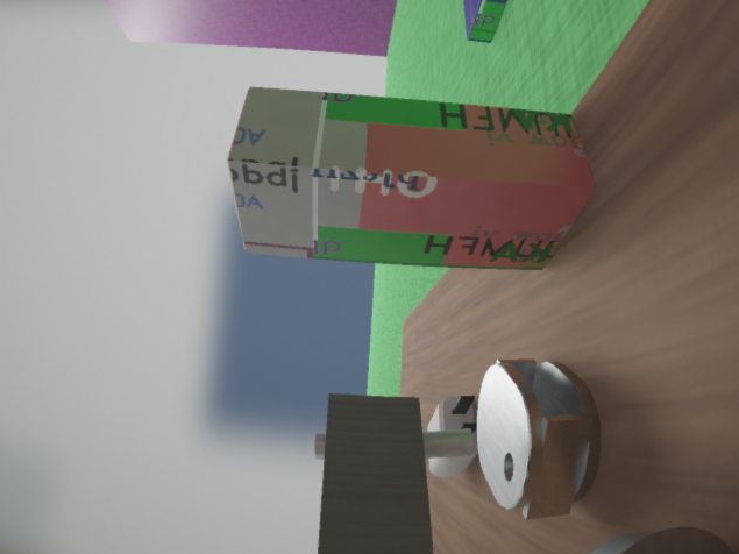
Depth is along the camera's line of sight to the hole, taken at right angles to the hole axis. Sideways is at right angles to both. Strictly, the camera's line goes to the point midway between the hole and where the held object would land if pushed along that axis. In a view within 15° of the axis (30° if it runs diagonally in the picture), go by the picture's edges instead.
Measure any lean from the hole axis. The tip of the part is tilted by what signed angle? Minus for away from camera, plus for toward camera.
+7°
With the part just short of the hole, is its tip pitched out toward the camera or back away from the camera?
Out toward the camera
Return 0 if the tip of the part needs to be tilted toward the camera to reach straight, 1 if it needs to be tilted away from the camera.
1
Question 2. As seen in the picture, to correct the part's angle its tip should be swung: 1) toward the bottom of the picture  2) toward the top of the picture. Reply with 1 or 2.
1
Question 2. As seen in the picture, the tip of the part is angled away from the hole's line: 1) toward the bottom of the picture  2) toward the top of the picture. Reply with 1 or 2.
2
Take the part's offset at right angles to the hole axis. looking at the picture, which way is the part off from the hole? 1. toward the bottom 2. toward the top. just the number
2
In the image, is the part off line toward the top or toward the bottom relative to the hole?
Toward the top
